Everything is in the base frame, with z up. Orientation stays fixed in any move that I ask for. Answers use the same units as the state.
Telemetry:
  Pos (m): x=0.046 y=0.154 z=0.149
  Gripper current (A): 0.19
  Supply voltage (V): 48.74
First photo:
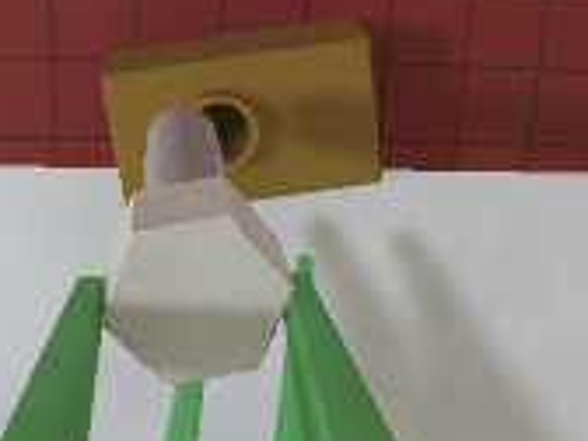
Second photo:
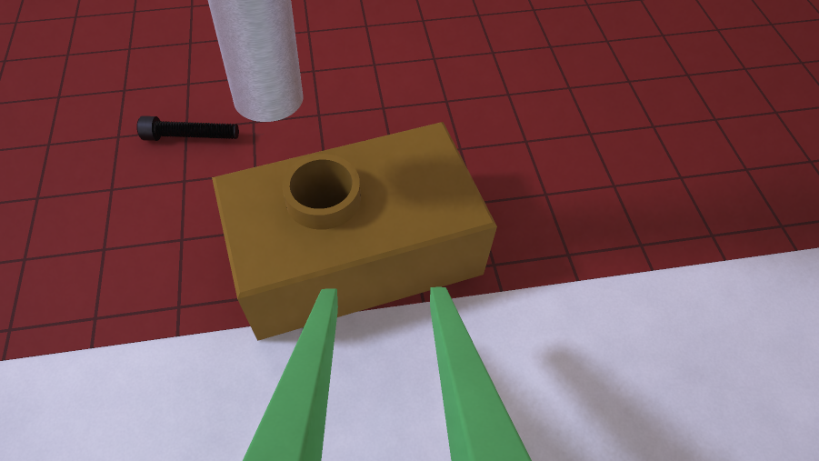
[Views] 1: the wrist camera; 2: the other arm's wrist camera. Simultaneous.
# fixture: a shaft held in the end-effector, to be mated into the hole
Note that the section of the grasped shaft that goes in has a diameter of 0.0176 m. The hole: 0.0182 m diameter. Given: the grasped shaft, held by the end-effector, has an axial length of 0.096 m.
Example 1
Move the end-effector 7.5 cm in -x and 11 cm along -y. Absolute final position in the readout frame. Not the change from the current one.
x=-0.029 y=0.044 z=0.149
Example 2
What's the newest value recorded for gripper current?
0.19 A
